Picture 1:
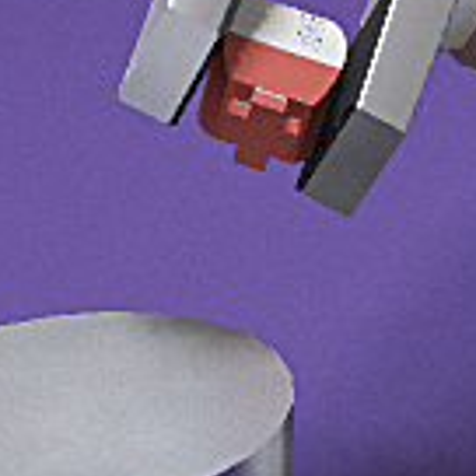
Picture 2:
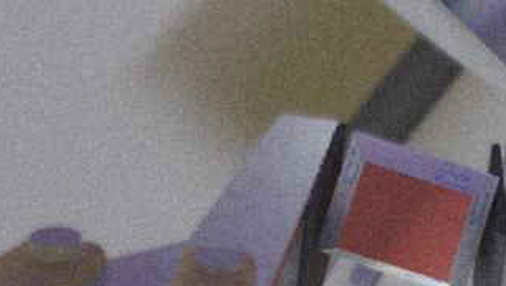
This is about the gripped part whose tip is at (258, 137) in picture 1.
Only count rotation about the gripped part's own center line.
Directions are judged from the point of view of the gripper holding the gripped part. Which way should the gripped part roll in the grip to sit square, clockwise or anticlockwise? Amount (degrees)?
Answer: 10° anticlockwise
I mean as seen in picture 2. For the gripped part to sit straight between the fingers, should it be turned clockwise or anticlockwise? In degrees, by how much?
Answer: 10° anticlockwise
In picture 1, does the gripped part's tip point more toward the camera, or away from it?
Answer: Toward
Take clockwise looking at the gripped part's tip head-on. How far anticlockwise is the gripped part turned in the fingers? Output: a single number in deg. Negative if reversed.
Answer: 10
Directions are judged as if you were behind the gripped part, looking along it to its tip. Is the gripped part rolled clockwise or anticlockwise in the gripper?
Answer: Clockwise
